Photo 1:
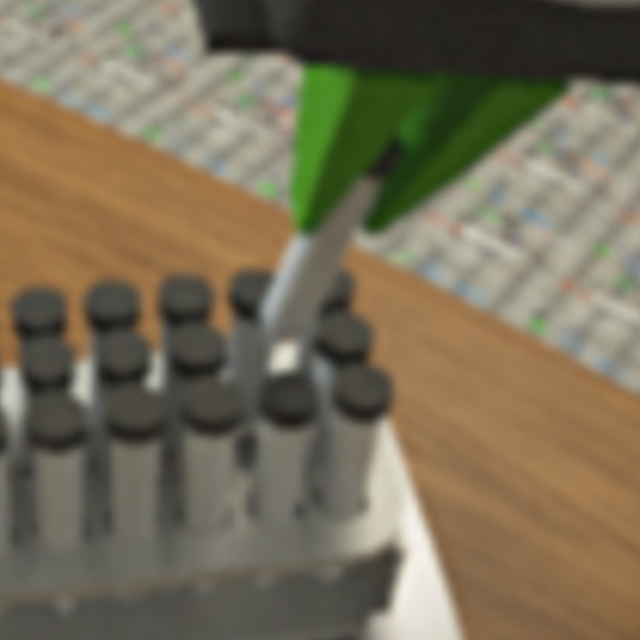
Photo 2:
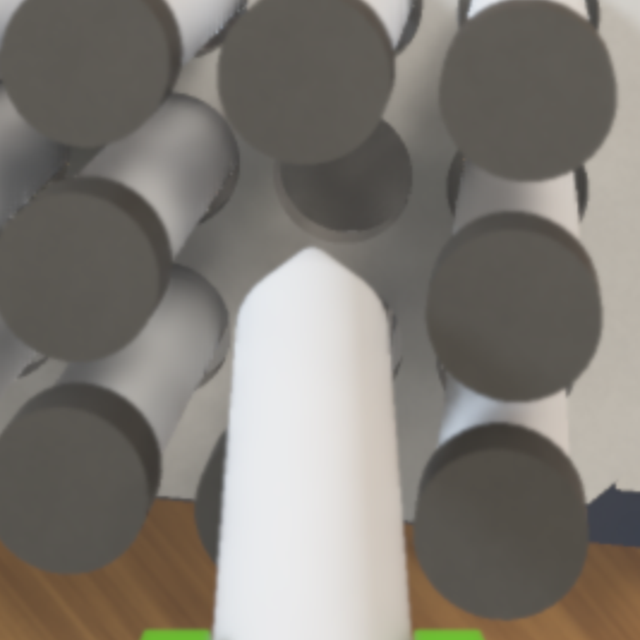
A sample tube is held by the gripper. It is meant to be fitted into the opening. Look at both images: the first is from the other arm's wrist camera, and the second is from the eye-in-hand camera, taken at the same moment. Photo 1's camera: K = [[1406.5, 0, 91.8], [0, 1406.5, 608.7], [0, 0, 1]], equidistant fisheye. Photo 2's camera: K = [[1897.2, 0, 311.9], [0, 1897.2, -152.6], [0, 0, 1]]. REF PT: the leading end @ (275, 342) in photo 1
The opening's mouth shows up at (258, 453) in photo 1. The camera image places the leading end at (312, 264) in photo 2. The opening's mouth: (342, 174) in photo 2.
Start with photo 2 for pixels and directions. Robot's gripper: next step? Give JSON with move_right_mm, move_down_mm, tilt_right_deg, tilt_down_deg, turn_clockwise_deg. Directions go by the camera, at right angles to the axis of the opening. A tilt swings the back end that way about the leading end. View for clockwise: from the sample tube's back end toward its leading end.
{"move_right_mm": -1.2, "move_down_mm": 1.6, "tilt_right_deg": -6, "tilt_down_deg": -13, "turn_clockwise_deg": 0}
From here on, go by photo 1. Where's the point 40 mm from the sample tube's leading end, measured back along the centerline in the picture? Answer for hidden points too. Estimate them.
(324, 237)
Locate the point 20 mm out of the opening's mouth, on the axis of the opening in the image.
(265, 398)
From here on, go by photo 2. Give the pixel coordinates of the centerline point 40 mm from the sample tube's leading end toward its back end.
(312, 603)
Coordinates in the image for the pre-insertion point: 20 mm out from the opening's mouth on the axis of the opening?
(320, 227)
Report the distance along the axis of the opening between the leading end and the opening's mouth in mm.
36.8 mm
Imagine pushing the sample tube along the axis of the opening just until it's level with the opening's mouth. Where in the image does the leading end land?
(355, 159)
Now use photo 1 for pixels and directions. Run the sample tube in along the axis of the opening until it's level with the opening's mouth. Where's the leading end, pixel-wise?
(261, 448)
